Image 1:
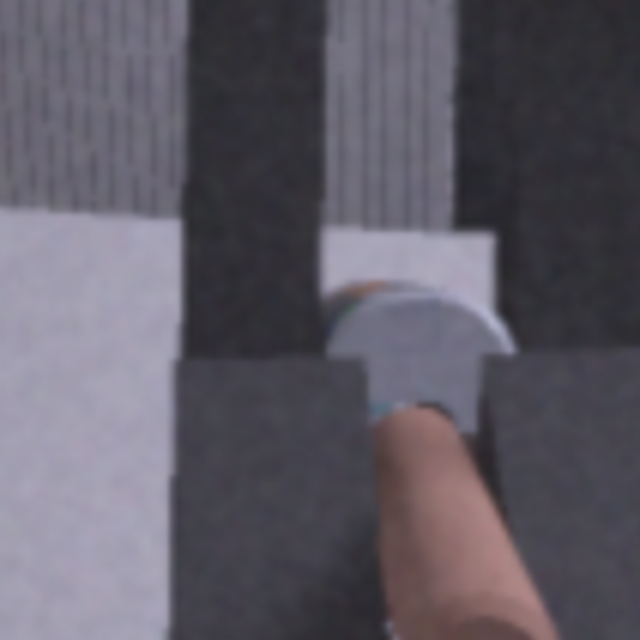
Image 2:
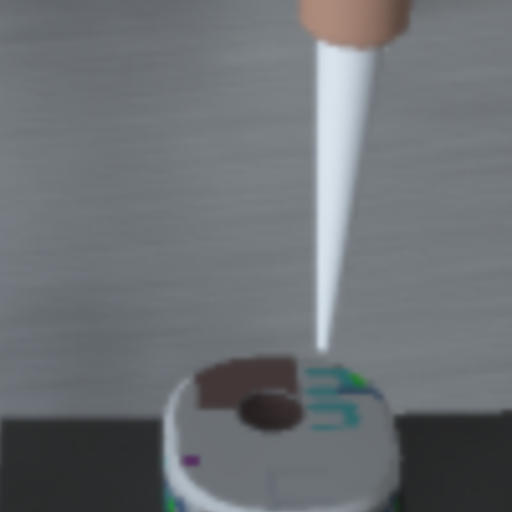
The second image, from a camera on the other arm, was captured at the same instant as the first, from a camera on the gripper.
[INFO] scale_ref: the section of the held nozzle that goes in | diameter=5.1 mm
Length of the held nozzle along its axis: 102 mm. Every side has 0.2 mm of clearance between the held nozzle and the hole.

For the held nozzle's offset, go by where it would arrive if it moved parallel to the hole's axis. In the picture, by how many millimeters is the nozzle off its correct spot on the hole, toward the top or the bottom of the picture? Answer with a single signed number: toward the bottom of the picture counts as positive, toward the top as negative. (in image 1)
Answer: -3 mm

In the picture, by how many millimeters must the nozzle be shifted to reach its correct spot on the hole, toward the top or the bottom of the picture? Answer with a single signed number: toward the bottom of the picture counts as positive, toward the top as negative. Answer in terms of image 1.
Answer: +3 mm

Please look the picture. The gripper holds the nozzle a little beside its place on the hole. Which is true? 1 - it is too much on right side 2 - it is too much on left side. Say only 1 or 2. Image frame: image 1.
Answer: 2

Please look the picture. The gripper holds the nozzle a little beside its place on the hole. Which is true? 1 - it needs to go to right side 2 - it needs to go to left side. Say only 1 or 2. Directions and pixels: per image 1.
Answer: 1

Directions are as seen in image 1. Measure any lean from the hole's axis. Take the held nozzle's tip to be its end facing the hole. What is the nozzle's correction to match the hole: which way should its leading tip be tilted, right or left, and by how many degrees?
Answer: Left, 2 degrees

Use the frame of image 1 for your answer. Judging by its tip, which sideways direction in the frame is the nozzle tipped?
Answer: Right

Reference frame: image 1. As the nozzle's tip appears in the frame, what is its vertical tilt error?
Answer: Tip tilted up

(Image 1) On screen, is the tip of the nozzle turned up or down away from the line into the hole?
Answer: up

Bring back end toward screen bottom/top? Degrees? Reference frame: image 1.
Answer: Toward screen top, 3°
